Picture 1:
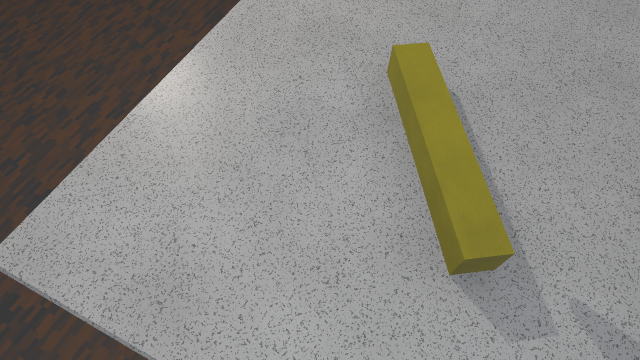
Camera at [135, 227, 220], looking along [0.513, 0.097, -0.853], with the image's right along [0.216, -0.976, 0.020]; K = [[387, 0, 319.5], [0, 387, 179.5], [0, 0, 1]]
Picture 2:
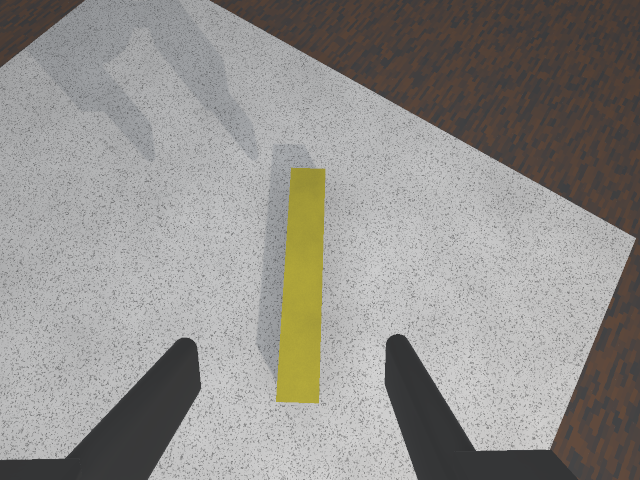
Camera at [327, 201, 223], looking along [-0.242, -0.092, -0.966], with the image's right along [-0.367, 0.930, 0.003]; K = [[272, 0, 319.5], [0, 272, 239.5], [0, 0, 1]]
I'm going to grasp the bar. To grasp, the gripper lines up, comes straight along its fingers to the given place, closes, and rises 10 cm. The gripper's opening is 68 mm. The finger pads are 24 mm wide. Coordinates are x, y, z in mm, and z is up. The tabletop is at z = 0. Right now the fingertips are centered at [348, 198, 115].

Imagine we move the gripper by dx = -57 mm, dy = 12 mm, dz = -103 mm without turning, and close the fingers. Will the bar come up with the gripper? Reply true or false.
false
